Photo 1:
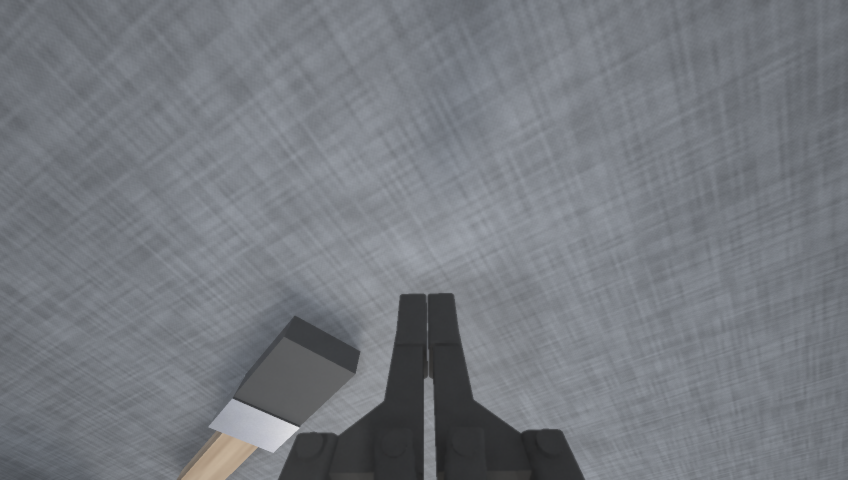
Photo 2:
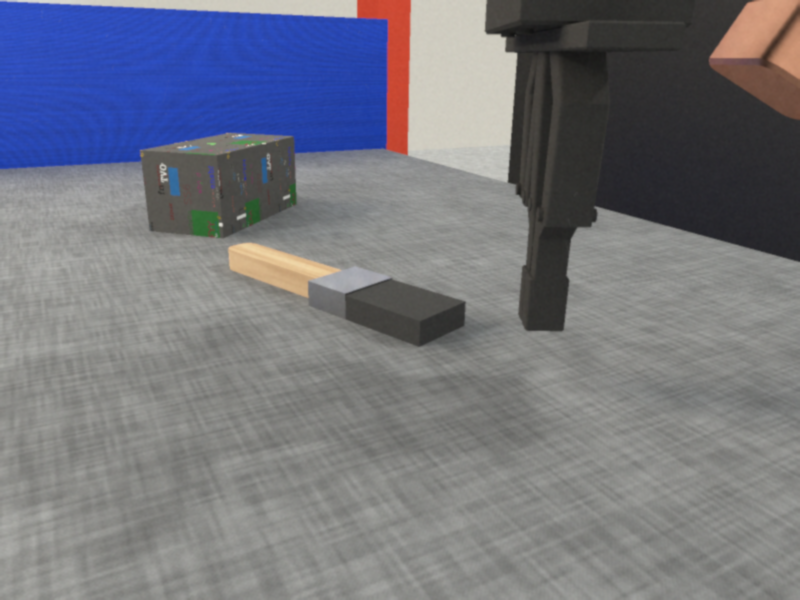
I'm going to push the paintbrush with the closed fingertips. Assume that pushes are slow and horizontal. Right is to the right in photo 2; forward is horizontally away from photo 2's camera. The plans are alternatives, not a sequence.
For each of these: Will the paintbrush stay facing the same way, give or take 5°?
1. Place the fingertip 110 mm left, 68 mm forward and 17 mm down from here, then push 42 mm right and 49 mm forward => No
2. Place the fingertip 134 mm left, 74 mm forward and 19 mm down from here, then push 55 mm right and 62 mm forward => No
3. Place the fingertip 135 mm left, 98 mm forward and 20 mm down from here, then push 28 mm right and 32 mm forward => No
